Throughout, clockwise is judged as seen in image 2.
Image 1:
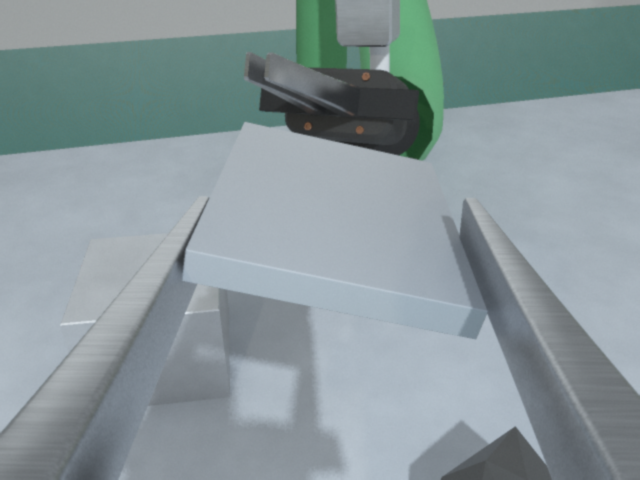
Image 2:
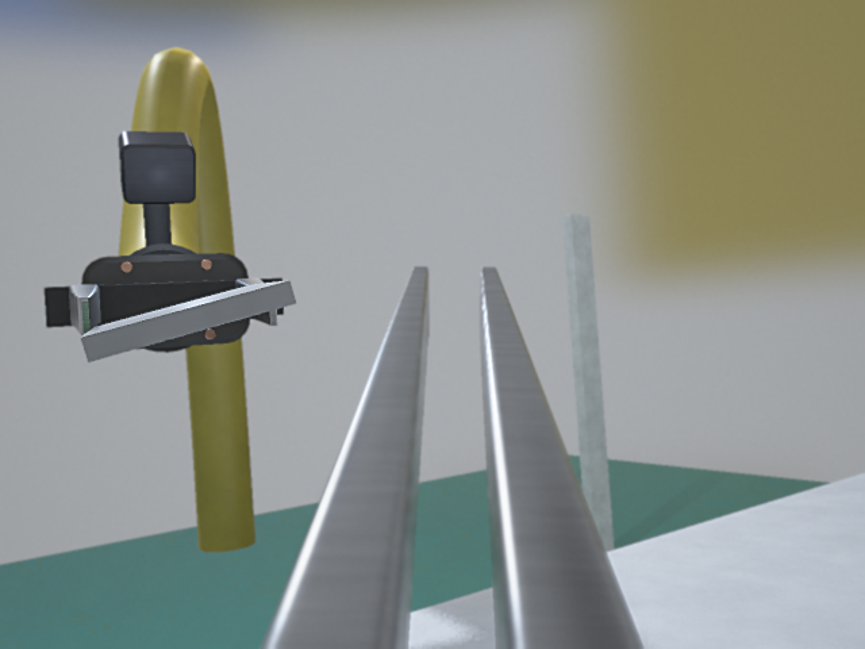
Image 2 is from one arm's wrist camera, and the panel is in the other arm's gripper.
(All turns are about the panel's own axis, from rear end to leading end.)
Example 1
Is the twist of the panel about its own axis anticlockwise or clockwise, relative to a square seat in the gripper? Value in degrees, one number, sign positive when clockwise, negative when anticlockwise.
-12.9
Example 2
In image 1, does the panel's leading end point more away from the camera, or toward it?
Away
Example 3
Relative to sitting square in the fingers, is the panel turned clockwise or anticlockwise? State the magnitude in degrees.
12.9 deg anticlockwise
